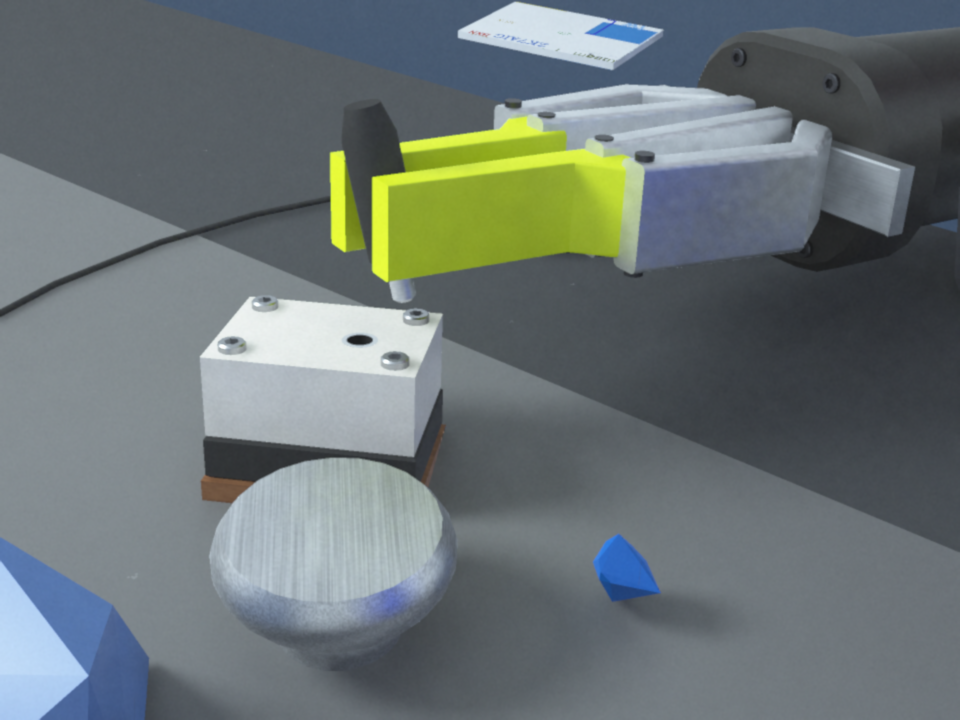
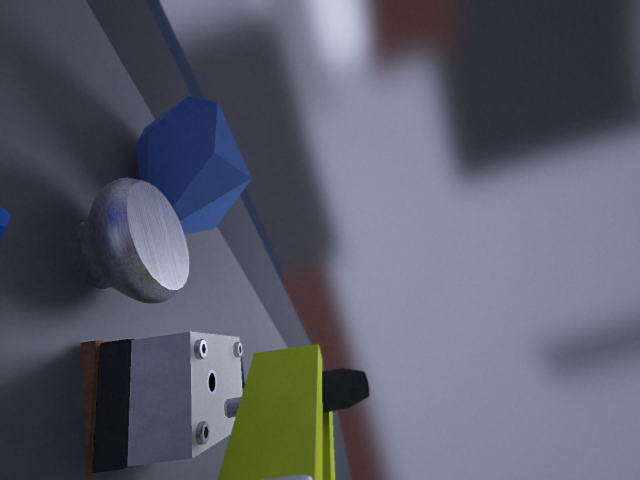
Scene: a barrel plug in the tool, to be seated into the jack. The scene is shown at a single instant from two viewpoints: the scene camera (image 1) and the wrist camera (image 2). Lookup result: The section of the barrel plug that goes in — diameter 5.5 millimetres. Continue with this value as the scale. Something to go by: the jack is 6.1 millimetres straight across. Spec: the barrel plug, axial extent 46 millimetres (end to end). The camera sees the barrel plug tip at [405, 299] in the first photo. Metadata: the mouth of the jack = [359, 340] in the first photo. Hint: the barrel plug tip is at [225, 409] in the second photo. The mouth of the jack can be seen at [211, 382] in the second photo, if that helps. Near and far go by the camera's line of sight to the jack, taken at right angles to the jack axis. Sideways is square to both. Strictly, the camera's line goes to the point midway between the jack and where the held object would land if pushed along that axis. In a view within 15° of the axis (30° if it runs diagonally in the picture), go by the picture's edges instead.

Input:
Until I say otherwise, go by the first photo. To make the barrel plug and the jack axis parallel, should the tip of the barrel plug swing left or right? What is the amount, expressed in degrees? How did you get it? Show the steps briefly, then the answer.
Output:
Tip at [405, 299]
30 mm back along its center line: [377, 175]
If it were straight, that would be at [406, 173]
The difference has a component of 28.8 px left
At about 4.55 px/mm, that's 28.8 / 4.55 = 6.3 mm
Its rear end leans asin(6.3 / 30) = 12° that way, so its tip points right
Final answer: 12° left

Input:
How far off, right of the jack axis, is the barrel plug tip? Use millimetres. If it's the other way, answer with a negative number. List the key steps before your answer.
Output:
Tip at [405, 299], jack at [359, 340]
Gap along the axis ≈ 7.6 mm
Pushed straight in, it lands at [404, 329]
Its miss has a component of 45.1 px right
Scale that way ≈ 4.34 px/mm
Offset = 45.1 / 4.34 = 10.4 mm
Final answer: +10.4

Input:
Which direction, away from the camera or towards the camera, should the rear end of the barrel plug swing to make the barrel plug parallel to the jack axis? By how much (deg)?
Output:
1° towards

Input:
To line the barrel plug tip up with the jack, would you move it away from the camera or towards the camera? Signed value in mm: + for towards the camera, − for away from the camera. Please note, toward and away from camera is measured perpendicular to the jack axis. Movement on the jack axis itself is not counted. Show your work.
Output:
The first photo: tip at [405, 299], jack at [359, 340]
The second photo: tip at [225, 409], jack at [211, 382]
Let g be the gap along the axis, d the offset away from the first photo's camera, and s the offset to the right in the first photo
s ≈ 10.4 mm
In the first photo it looks 9.4 mm out along the axis: 0.91 g + 0.41 d - 0.01 s = 9.4
In the second photo it looks 8.4 mm across the axis (down is positive): 0.97 d + 0.24 s = 8.4
Solving: g = 7.7 mm, d = 6.1 mm
Final answer: +6.1
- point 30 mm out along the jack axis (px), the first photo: [358, 214]
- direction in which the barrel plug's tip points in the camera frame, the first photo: [0.18, 0.89, 0.42]
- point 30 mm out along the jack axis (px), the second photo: [297, 370]
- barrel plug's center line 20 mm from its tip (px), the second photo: [288, 397]
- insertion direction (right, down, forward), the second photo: [-0.99, 0.16, 0.07]
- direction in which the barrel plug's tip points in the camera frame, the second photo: [-0.98, 0.11, -0.14]
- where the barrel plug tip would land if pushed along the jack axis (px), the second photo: [201, 412]

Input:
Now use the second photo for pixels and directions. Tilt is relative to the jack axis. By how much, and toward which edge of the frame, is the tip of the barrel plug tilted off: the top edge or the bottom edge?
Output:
2° toward the bottom edge

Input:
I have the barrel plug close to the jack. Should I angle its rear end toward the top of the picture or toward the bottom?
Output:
Bottom
